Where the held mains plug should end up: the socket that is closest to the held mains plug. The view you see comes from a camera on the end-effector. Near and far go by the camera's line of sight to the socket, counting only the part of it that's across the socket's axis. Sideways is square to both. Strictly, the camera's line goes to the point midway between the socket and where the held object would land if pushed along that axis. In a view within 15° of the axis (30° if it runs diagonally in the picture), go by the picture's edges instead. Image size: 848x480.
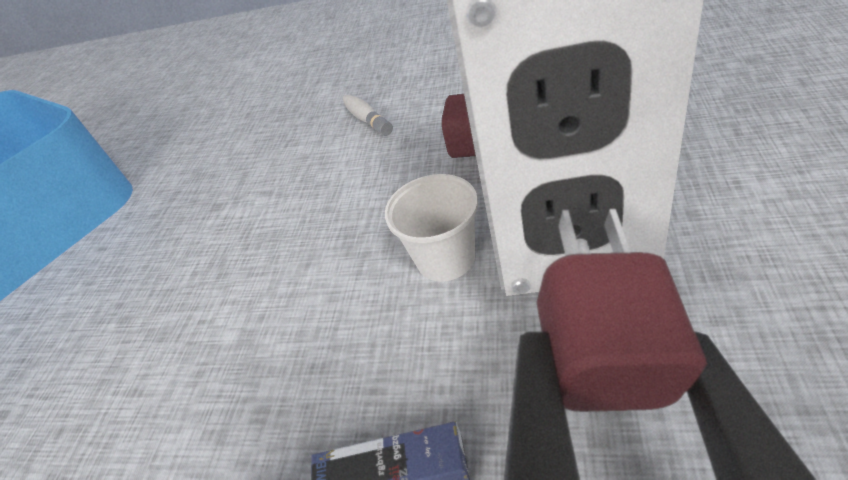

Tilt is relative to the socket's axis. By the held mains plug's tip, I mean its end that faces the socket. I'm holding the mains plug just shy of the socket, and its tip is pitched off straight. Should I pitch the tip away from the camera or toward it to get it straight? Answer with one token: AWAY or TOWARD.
AWAY
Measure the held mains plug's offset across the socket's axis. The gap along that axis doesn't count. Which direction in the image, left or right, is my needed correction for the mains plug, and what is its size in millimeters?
Left, 1.9 mm
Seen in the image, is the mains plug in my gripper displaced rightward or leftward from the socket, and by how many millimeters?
Rightward, 1.9 mm
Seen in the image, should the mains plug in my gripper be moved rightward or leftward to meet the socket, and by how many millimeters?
Leftward, 1.9 mm
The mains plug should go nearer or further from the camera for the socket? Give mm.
Further, 4.1 mm.
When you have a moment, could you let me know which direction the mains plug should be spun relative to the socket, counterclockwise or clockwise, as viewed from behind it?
Counterclockwise
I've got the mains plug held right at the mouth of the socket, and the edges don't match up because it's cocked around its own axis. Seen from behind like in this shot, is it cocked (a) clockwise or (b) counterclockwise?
a
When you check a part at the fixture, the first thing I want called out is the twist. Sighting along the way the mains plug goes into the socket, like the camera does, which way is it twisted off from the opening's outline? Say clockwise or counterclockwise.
clockwise
